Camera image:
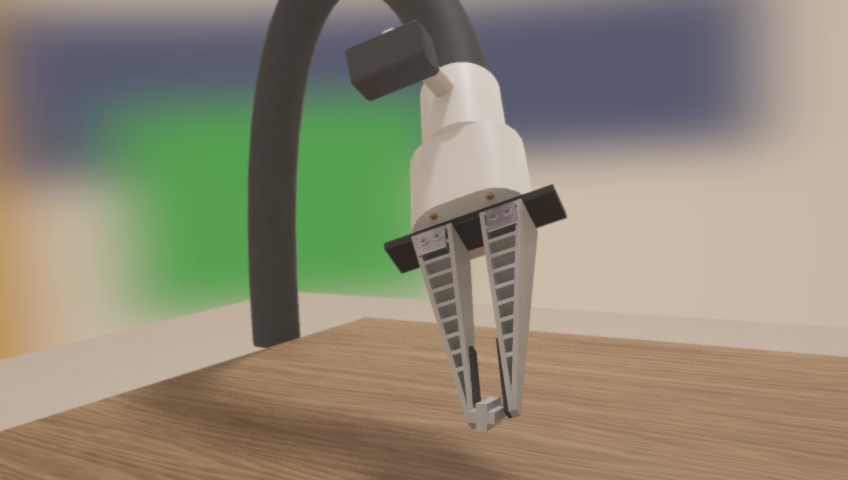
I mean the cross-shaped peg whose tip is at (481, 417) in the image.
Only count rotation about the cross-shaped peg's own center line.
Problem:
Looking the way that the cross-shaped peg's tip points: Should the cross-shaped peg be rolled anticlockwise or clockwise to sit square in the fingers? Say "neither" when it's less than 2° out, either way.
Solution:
Clockwise

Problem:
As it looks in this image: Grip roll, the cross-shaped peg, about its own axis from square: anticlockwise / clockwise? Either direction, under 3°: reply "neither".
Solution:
Clockwise

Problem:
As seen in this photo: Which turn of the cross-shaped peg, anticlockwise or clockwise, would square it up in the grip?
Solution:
Anticlockwise

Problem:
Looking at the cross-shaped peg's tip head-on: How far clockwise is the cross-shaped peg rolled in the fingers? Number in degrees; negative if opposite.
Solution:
17
